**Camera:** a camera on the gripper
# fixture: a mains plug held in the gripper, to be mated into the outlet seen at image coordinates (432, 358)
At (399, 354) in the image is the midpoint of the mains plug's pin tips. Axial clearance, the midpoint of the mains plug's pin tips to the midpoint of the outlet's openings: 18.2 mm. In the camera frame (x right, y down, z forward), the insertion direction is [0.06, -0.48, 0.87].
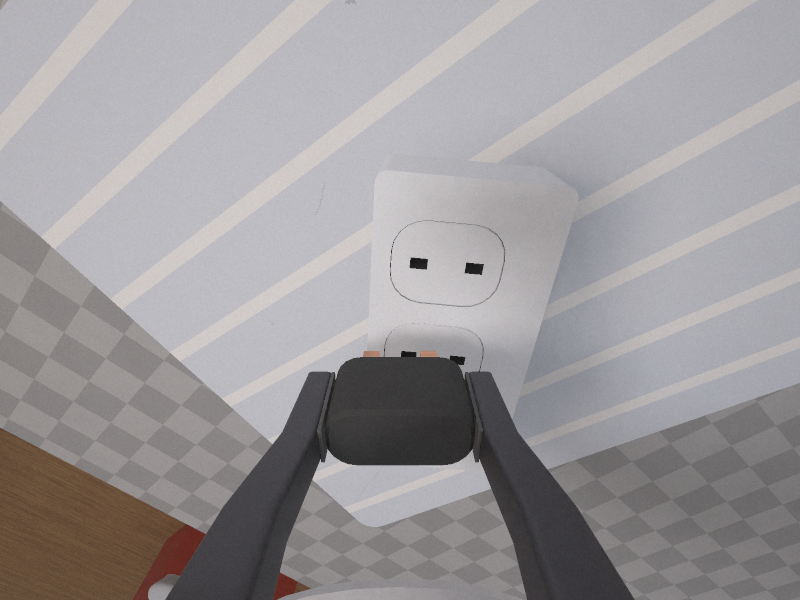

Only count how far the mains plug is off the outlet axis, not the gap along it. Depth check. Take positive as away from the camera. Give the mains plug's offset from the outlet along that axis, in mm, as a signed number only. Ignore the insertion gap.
-15.1
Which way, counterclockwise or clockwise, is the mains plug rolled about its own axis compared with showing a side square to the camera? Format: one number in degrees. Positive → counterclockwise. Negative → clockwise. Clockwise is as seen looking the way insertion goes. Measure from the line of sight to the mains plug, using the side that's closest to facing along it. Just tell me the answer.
0
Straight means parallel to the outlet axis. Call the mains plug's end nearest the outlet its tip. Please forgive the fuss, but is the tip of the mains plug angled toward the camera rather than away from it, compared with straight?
No
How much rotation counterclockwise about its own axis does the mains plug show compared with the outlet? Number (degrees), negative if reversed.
+4
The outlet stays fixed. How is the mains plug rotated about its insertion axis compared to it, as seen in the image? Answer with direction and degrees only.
counterclockwise 4 degrees
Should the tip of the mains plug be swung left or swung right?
It should be swung right.
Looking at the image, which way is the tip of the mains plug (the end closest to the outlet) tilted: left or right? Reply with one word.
left
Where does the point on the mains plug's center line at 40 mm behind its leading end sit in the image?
(399, 430)
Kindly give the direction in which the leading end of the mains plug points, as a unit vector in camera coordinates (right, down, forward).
[0.00, -0.45, 0.89]
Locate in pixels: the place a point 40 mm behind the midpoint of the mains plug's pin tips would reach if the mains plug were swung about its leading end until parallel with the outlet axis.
(392, 434)
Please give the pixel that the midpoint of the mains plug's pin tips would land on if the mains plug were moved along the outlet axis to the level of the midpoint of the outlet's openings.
(402, 329)
